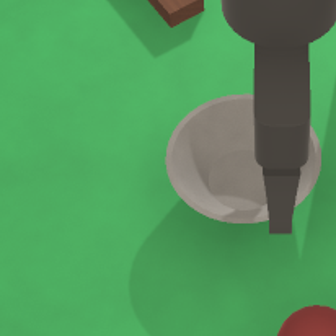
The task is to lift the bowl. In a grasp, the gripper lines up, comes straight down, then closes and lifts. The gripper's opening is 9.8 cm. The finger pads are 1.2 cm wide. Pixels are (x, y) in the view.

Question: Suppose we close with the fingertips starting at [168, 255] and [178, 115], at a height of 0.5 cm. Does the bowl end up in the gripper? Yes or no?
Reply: No
